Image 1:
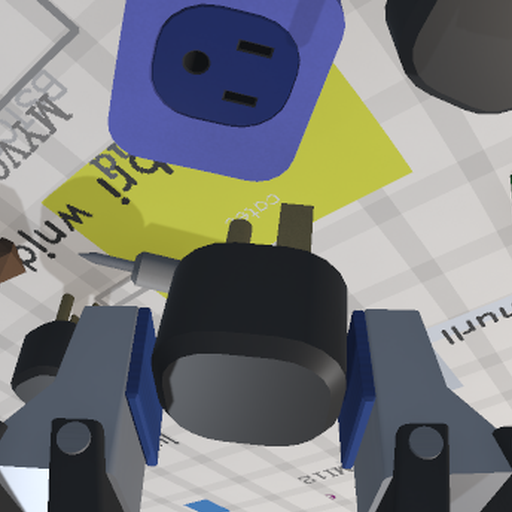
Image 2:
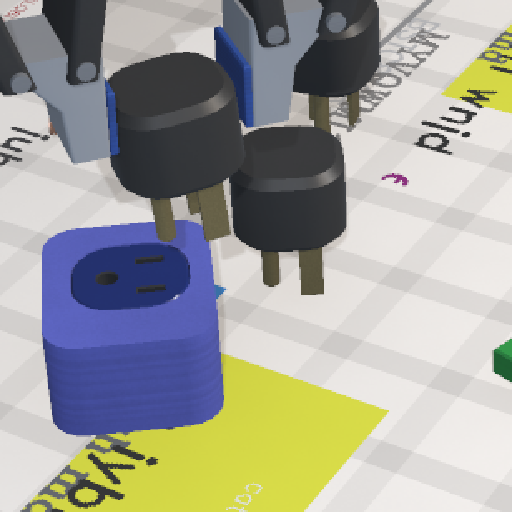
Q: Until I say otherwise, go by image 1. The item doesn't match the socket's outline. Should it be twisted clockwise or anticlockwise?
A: clockwise
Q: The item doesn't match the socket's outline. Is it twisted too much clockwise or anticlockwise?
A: anticlockwise
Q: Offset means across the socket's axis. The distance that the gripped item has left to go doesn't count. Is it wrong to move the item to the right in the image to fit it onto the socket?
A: Yes
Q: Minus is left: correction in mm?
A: -12.2 mm
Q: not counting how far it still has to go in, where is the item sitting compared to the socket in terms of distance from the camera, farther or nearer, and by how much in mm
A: farther, 21.9 mm
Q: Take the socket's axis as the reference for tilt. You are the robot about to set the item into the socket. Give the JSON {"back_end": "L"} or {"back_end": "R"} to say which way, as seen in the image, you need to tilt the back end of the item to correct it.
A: {"back_end": "R"}
